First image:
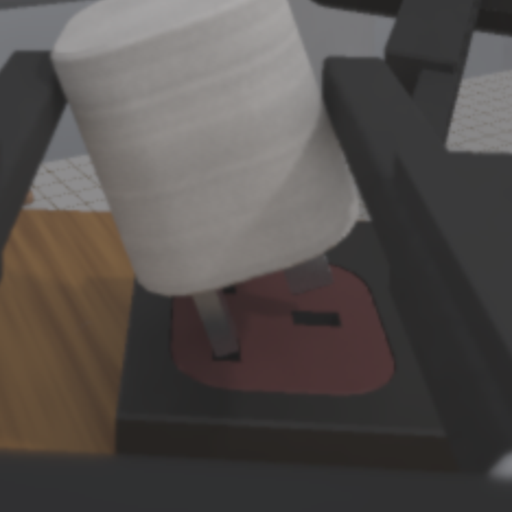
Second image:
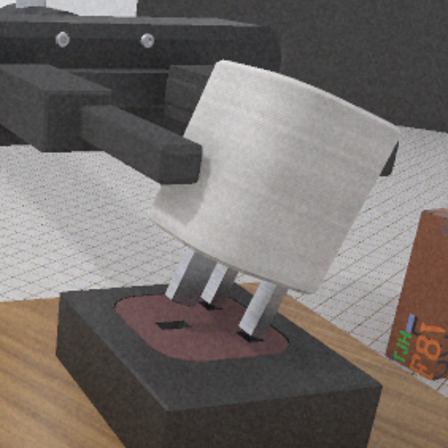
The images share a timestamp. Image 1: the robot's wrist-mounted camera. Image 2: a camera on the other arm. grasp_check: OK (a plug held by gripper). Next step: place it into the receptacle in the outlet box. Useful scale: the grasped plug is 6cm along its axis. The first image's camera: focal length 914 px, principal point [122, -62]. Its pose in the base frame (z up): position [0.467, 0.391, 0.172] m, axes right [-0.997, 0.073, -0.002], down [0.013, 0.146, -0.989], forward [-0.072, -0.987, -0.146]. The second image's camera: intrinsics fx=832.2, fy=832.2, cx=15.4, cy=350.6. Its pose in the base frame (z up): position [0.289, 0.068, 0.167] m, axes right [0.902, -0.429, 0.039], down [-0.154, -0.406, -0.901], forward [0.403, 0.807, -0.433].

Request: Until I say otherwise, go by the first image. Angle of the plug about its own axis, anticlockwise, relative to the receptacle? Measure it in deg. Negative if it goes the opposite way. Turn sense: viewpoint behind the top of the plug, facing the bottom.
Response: 0
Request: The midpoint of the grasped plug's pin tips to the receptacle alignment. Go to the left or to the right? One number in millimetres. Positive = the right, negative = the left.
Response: +0.4
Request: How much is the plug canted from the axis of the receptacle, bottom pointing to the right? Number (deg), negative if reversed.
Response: +20
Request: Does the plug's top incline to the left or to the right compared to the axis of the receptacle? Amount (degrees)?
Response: 20° left
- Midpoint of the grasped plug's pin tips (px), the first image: [274, 296]
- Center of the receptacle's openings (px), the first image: [275, 316]
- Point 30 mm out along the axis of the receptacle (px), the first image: [279, 164]
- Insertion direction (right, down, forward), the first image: [0.00, 0.99, 0.15]
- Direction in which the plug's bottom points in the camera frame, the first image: [0.35, 0.93, 0.11]
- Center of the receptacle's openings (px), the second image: [198, 322]
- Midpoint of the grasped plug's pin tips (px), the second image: [201, 309]
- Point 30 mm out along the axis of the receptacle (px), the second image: [213, 217]
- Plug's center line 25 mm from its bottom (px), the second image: [243, 224]
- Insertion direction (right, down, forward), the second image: [-0.04, 0.90, 0.43]
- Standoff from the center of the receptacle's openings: 4.0 mm
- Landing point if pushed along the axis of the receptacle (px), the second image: [199, 322]
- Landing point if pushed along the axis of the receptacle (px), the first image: [273, 316]
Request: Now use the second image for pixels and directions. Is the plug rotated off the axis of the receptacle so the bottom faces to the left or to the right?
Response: Left
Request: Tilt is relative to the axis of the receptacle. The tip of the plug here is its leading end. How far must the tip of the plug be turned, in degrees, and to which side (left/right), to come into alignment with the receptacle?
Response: 17 degrees, right
